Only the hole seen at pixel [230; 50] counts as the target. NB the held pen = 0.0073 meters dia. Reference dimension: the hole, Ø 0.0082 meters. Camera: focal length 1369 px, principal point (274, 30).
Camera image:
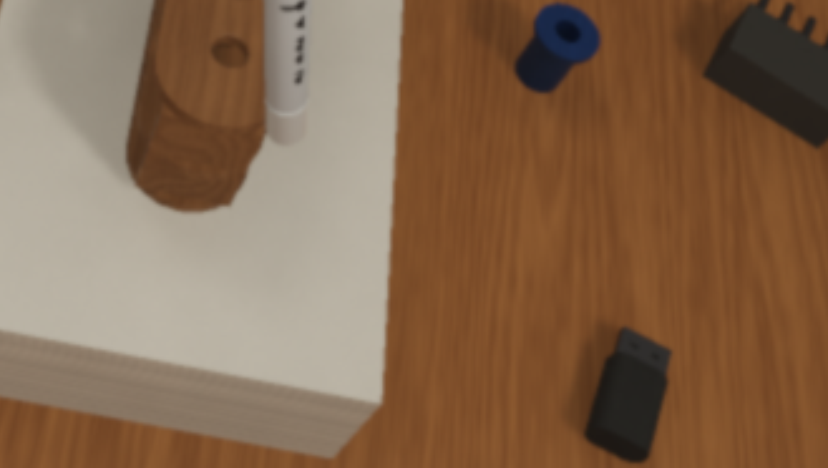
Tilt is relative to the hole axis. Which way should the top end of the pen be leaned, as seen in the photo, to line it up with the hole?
Right
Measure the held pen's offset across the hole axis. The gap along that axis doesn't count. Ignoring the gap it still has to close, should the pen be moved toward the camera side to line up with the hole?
No
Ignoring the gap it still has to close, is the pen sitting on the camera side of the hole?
Yes
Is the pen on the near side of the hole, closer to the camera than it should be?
Yes
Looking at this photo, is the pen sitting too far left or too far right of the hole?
It's sitting too far right.
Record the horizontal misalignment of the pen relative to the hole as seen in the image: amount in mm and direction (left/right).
16.1 mm right
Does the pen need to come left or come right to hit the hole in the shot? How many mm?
Left, 16.1 mm
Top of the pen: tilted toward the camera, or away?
Toward
